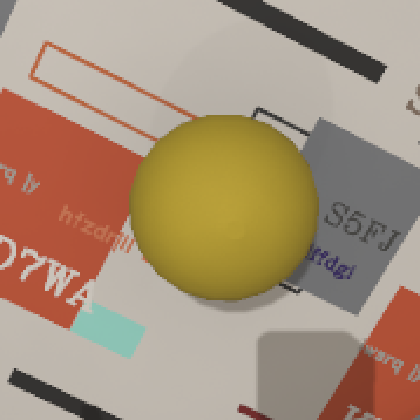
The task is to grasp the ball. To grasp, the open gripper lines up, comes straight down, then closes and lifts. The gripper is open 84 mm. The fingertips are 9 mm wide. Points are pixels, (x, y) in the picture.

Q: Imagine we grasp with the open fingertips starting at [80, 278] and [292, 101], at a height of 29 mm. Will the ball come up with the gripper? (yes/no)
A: yes
